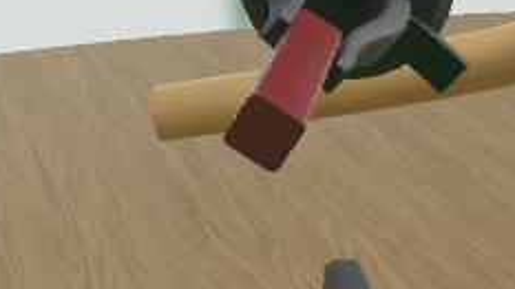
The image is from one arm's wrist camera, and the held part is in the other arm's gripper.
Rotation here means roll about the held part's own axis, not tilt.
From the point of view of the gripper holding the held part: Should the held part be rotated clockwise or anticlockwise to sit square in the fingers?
anticlockwise
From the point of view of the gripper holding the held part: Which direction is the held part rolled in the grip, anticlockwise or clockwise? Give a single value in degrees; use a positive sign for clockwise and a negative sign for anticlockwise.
8
